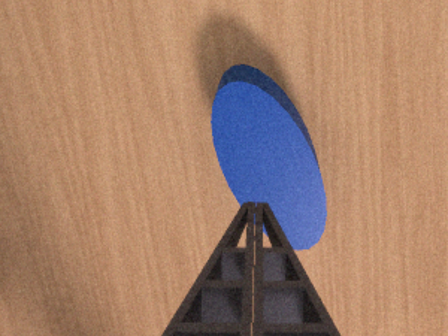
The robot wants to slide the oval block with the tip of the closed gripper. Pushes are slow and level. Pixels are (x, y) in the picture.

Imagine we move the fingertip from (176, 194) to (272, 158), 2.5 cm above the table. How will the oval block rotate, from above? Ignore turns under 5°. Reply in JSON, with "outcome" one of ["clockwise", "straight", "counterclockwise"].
{"outcome": "straight"}
